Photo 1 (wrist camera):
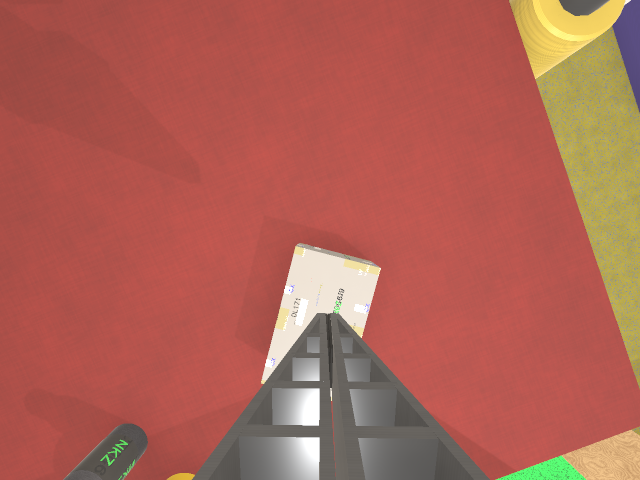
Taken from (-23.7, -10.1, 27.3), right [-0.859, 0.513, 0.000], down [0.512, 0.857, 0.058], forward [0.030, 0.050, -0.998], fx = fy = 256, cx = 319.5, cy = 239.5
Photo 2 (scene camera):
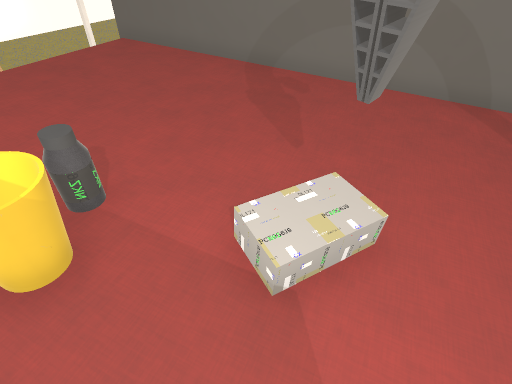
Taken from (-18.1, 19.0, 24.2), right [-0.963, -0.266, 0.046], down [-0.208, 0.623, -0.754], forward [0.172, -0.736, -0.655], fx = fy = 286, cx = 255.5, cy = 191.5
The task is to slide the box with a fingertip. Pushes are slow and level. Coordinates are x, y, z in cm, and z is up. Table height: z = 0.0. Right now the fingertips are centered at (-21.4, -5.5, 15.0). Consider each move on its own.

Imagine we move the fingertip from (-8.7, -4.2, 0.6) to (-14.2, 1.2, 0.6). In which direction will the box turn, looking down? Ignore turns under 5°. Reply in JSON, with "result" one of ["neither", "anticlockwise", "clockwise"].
{"result": "anticlockwise"}

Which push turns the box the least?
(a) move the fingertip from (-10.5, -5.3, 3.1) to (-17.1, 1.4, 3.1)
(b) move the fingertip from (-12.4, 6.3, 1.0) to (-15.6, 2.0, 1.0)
(b)

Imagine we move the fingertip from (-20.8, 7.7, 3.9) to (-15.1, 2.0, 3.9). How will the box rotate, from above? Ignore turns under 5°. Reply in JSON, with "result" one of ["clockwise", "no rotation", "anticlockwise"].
{"result": "clockwise"}

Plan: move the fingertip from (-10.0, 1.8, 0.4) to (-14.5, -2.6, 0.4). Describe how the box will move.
It slides, and turns clockwise by about 15° (seen from above).

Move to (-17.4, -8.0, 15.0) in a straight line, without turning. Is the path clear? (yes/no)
yes

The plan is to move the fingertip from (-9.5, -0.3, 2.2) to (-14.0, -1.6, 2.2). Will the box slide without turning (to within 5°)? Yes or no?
No

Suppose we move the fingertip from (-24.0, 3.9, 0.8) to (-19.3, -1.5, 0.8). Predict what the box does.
It slides along with almost no turn.

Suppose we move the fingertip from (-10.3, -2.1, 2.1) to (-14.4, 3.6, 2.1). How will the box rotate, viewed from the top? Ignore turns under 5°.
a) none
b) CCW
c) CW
b

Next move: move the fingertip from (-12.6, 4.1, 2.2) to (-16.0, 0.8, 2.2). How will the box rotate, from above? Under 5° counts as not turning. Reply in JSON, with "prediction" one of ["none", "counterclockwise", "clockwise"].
{"prediction": "none"}

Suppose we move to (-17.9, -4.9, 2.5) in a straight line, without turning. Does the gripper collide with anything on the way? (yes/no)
yes
